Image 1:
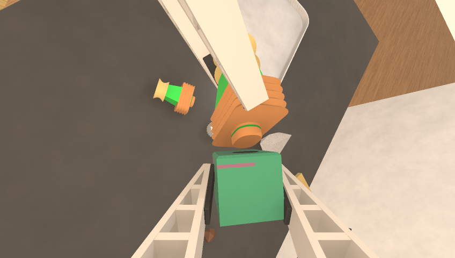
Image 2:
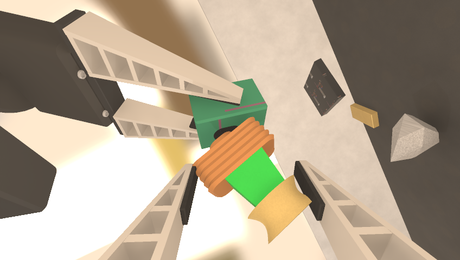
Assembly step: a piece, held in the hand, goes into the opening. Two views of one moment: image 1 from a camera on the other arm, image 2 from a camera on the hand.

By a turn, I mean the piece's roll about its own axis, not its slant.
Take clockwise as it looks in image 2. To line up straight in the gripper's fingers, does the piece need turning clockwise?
Yes
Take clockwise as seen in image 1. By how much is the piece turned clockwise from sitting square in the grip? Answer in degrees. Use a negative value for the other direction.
14
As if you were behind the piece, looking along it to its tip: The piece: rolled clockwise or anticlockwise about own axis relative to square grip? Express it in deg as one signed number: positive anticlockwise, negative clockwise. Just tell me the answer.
14
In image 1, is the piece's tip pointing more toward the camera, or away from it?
Toward
